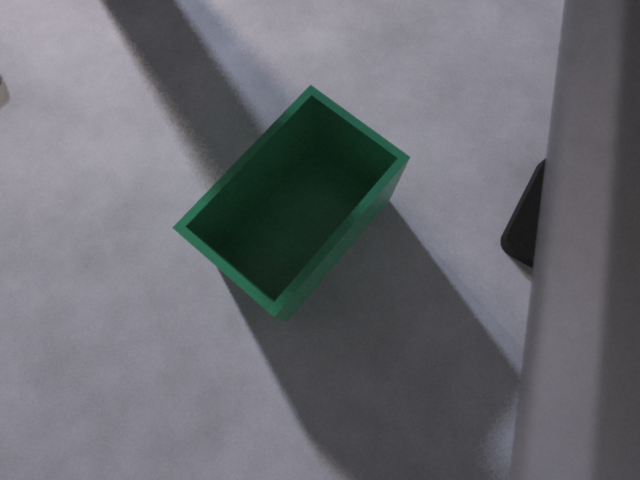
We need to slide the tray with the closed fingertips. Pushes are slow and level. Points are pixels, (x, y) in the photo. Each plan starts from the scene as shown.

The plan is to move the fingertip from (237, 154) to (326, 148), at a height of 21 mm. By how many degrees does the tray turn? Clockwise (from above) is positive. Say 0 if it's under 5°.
28

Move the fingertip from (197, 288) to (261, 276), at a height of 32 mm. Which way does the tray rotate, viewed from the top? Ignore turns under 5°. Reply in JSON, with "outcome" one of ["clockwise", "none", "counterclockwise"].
{"outcome": "counterclockwise"}

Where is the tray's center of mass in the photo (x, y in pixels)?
(298, 214)

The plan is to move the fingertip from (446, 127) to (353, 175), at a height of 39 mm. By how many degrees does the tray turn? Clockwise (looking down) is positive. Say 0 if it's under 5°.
0

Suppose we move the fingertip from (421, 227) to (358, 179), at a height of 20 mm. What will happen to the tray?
It slides, and turns counterclockwise by about 25° (seen from above).

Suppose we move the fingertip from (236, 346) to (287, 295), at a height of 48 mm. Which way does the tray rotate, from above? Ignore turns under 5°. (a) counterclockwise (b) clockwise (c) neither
a

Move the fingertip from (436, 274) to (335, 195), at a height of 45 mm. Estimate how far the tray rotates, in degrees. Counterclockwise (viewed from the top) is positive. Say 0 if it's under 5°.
22

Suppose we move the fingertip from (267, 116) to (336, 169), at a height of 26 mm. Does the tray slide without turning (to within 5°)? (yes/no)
no

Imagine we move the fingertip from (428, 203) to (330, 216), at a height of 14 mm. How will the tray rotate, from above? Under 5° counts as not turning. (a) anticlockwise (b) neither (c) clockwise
a

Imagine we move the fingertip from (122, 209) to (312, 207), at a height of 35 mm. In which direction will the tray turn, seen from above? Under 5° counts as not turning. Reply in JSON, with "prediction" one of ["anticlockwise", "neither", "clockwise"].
{"prediction": "anticlockwise"}
